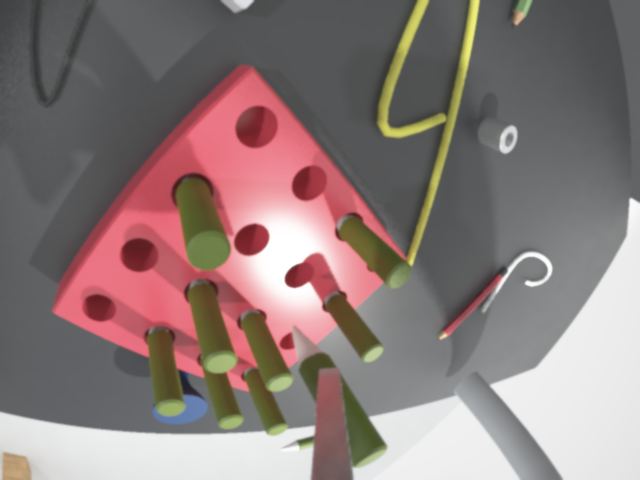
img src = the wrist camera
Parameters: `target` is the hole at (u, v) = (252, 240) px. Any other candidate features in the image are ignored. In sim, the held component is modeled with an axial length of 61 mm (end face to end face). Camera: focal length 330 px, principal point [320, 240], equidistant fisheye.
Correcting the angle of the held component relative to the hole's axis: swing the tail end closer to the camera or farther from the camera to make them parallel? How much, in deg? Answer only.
0°
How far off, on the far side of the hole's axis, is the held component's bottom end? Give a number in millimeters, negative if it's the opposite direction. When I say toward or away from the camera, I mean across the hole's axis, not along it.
23.3
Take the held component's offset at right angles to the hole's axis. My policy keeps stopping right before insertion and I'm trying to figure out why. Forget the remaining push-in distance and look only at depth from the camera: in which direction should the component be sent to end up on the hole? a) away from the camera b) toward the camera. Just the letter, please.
b
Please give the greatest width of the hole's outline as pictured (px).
38
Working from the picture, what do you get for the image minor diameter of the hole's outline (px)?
31
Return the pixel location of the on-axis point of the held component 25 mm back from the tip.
[320, 374]
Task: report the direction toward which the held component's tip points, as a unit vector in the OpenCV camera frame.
[-0.43, -0.51, 0.75]
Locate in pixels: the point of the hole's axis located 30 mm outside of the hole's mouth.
[275, 282]
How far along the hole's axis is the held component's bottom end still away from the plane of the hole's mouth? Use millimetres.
33.8 mm
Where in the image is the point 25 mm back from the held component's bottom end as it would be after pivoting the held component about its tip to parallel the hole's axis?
[320, 374]
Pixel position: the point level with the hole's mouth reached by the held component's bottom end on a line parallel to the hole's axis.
[267, 277]
